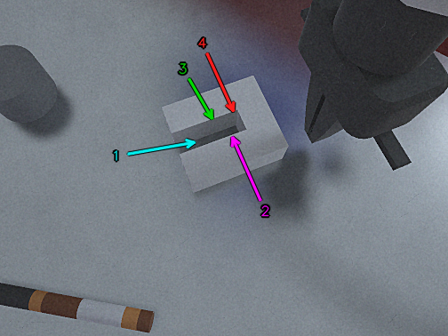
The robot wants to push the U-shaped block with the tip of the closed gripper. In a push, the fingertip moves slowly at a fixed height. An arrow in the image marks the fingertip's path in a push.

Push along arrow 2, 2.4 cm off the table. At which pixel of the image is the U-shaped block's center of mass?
(226, 132)

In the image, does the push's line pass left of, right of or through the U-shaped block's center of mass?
Through it

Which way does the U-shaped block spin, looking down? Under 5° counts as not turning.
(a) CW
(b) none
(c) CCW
b
